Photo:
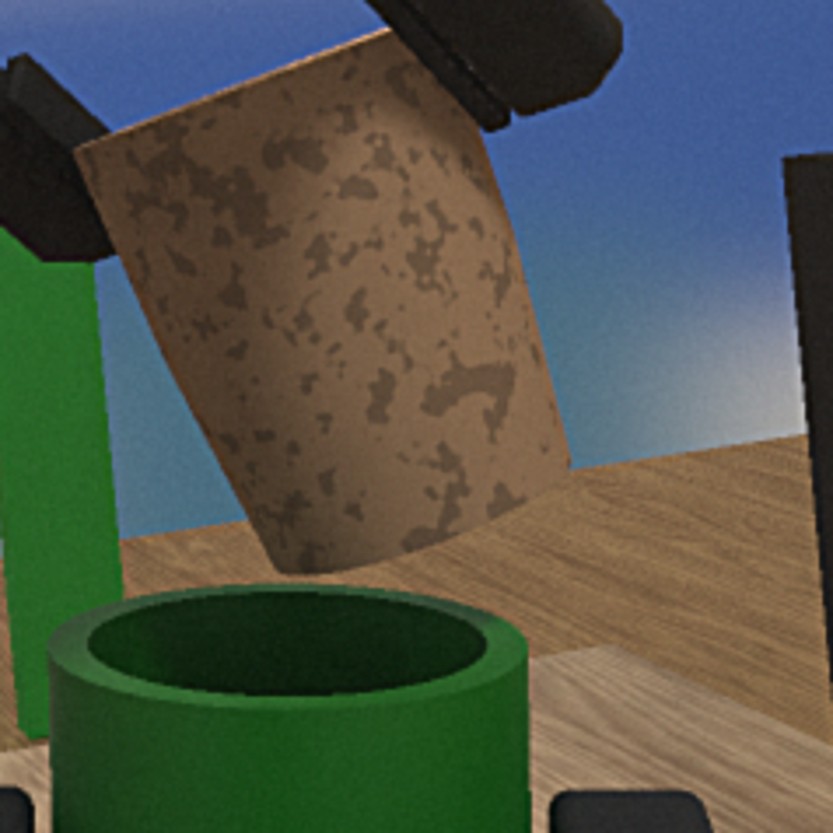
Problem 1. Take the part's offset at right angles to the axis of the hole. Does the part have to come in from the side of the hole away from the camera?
Yes
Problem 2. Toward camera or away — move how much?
4 mm toward the camera.
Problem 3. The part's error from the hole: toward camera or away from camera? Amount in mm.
Away from camera, 4 mm.
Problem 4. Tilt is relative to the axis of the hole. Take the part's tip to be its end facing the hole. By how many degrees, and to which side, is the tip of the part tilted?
20° to the right
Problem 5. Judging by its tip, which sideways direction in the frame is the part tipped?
Right
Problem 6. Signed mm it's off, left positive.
-8 mm
